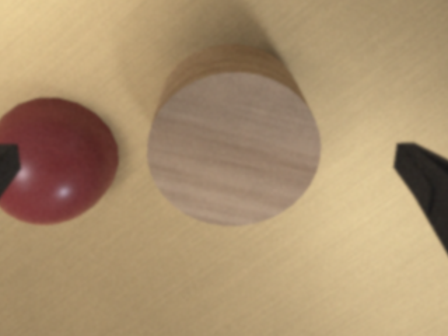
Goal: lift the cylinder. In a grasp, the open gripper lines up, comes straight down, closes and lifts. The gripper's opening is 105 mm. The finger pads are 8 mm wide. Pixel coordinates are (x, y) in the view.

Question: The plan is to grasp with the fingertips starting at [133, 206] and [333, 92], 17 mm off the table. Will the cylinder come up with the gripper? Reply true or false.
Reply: true
